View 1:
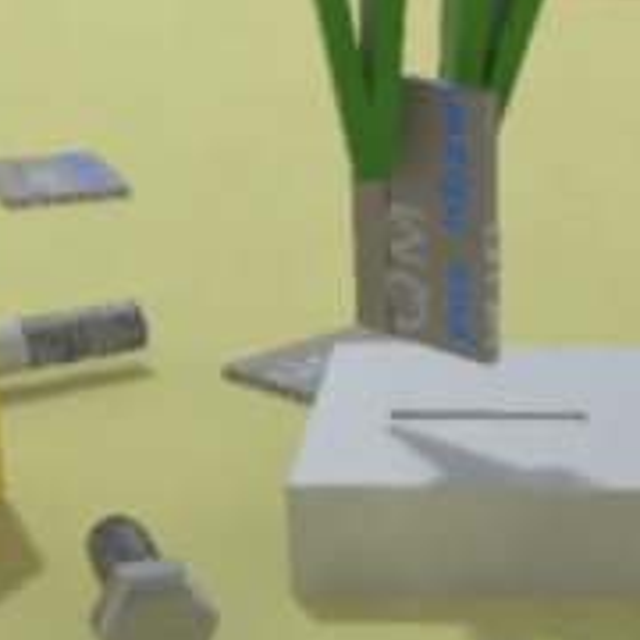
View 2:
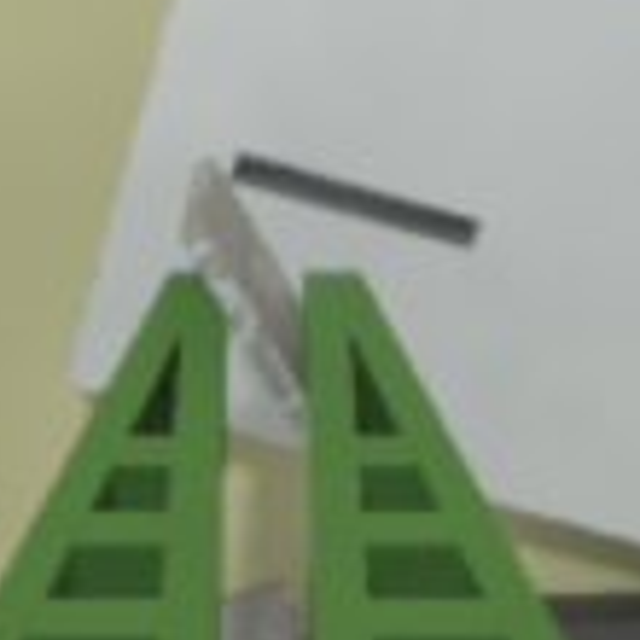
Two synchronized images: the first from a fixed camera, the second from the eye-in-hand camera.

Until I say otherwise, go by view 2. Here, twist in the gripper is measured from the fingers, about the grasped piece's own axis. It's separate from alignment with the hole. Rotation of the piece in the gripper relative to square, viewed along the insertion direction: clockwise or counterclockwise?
Counterclockwise

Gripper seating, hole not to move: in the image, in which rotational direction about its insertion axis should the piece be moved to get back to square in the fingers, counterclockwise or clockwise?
Clockwise

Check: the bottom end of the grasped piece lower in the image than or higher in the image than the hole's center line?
Lower

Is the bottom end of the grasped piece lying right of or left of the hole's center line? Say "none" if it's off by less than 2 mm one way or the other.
Left

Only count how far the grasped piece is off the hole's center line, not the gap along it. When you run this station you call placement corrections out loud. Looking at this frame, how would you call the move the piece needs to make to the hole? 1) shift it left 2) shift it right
2

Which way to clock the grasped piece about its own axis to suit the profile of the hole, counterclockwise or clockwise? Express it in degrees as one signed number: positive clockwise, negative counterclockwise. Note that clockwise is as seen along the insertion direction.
-43

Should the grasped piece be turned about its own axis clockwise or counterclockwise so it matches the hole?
Counterclockwise

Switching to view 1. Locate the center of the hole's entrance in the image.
[488, 415]

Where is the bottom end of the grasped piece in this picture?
[426, 344]

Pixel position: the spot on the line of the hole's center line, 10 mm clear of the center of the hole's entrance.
[486, 339]

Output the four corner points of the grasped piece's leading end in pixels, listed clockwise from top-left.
[356, 325], [369, 322], [500, 363], [487, 366]

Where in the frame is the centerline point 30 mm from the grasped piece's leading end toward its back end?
[420, 95]

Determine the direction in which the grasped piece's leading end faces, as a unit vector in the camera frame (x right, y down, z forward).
[0.00, 0.87, 0.49]

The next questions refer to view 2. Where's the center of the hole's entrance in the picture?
[355, 201]

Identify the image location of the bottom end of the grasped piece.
[268, 268]

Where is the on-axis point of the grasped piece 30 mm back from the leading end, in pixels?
[268, 354]

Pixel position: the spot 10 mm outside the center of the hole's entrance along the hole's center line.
[360, 222]

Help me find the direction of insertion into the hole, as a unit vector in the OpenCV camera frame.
[0.00, -0.20, 0.98]

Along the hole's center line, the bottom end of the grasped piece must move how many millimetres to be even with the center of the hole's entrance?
11.3 mm

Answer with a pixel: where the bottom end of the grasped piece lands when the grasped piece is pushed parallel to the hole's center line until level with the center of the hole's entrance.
[268, 242]

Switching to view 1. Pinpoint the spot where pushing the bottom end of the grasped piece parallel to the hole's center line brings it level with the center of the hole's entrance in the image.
[429, 431]

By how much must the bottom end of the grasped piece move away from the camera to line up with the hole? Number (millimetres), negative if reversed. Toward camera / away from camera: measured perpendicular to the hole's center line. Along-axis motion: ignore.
+5.9

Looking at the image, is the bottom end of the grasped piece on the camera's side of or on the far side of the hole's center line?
Camera's side
